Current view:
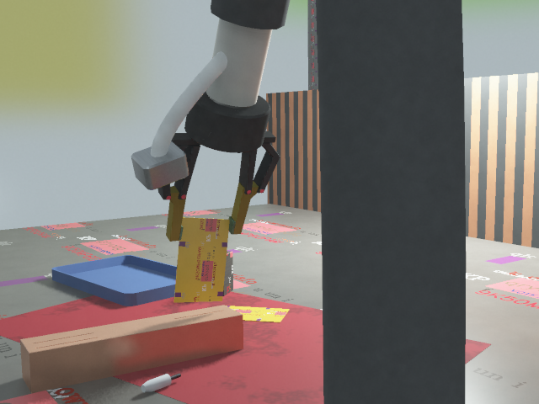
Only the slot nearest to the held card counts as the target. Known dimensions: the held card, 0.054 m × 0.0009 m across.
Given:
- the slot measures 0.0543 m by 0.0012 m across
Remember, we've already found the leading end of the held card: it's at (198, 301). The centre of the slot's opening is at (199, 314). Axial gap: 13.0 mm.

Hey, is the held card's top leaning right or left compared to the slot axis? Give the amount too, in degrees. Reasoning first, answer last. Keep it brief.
Lower end at (198, 301)
50 mm back along its center line: (202, 253)
If it were straight, that would be at (197, 253)
The difference has a component of 5.5 px right
At about 0.99 px/mm, that's 5.5 / 0.99 = 5.6 mm
Its top leans asin(5.6 / 50) = 6° that way, so its lower end points left
Answer: 6° right
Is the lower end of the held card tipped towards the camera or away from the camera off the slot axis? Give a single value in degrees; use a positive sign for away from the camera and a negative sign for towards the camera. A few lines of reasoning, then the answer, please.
If it were straight, the held card would be seen about 75° from end-on
It's seen about 78° from end-on
Its top leans 78 - 75 = 3° away from the camera, so its lower end points towards the camera
Answer: -3
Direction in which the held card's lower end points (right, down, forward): [-0.09, 0.99, 0.05]
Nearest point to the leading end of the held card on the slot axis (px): (199, 302)
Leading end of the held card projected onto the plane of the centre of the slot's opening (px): (198, 314)
